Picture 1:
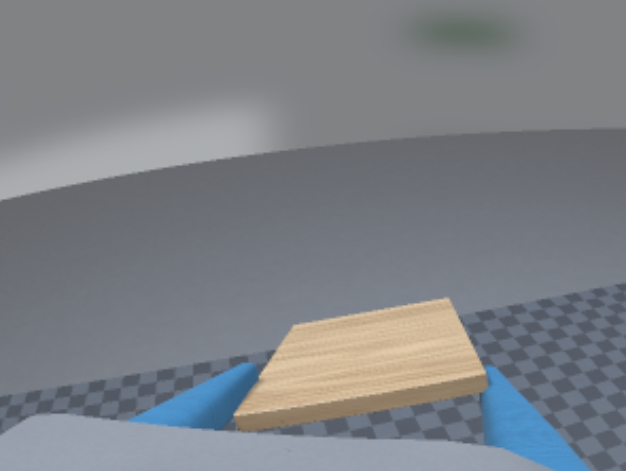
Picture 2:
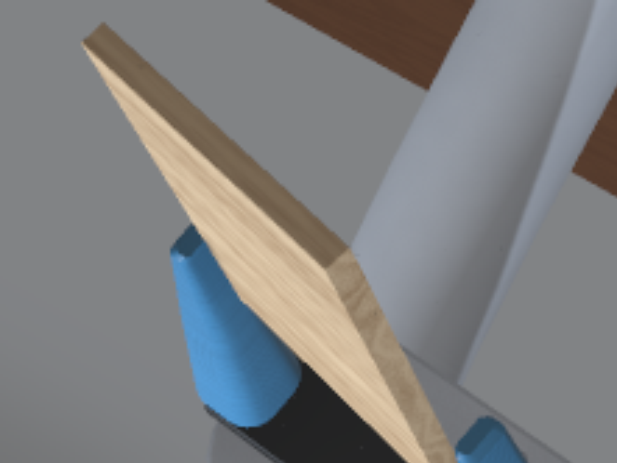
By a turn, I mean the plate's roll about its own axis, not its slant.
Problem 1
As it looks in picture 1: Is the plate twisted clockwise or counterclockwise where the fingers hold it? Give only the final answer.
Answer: counterclockwise
